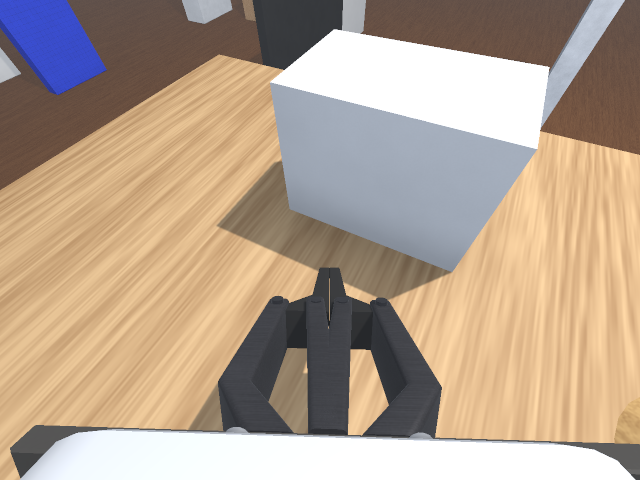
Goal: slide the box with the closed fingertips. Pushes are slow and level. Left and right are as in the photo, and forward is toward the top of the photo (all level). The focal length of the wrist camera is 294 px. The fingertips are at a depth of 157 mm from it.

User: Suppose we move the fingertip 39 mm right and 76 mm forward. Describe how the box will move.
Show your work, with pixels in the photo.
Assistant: The push goes from [329, 282] to [384, 182].
In the photo, it goes mostly up.
The center of mass is at [393, 152]. Projected to the push's height, it's at [388, 175].
The push's line passes through the center of mass.
Pushing up, through the center of mass, slides it with almost no turn.
Answer: It slides along with almost no turn.
